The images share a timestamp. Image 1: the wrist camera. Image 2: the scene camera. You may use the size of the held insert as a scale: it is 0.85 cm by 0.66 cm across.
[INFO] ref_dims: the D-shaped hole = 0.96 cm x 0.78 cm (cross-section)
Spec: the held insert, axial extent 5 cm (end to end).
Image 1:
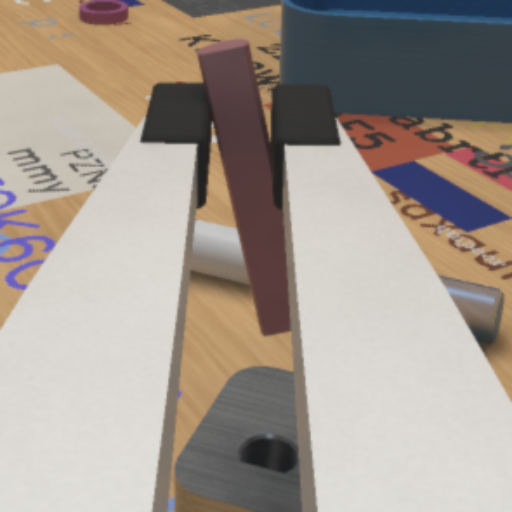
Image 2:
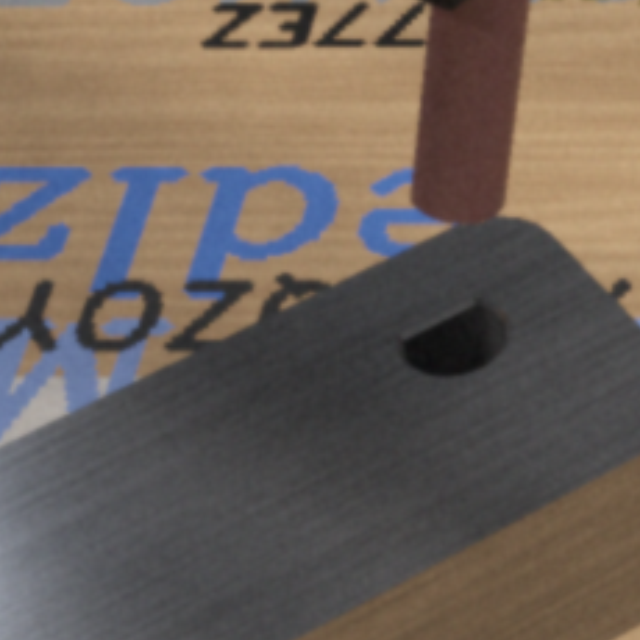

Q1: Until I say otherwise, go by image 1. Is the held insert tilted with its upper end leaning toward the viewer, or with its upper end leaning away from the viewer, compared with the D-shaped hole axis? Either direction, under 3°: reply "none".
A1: away
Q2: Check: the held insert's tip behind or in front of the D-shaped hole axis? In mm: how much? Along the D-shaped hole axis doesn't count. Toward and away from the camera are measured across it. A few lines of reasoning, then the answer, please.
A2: Image 1: lower end at (284, 326), D-shaped hole at (269, 454)
Image 2: lower end at (456, 197), D-shaped hole at (454, 336)
Let g be the gap along the axis, d the offset away from image 1's camera, and s the offset to the right in image 1
s ≈ 2.0 mm
In image 1 it looks 20.5 mm out along the axis: 0.77 g + 0.64 d = 20.5
In image 2 it looks 11.7 mm out along the axis: 0.73 g - 0.52 d - 0.44 s = 11.7
Solving: g = 21.6 mm, d = 6.1 mm
=> behind, 6.1 mm
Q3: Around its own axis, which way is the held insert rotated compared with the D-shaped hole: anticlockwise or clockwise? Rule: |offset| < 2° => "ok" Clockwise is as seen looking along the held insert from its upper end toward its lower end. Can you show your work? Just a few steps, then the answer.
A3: Across its lower end, its midline runs from (260, 331) to (309, 321)
Matched to the D-shaped hole, that would run from (262, 326) to (308, 326)
So it's rolled about 21° anticlockwise
=> anticlockwise
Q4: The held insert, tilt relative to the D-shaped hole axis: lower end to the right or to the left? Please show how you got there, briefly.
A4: Lower end at (284, 326)
30 mm back along its center line: (248, 161)
If it were straight, that would be at (290, 165)
The difference has a component of 42.6 px to the left
At about 6.21 px/mm, that's 42.6 / 6.21 = 6.9 mm
Its upper end leans asin(6.9 / 30) = 13° that way, so its lower end points to the right
=> right
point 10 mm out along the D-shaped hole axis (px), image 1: (270, 405)
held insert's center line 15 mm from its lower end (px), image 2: (473, 52)
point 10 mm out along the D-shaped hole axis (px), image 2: (438, 255)
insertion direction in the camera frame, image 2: [0.05, 0.79, 0.61]
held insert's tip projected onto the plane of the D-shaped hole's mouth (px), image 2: (489, 375)
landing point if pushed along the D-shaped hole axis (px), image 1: (281, 430)
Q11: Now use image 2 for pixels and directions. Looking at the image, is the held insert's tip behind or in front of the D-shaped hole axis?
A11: in front
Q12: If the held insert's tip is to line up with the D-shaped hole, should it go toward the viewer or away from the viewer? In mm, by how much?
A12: away, 6.0 mm
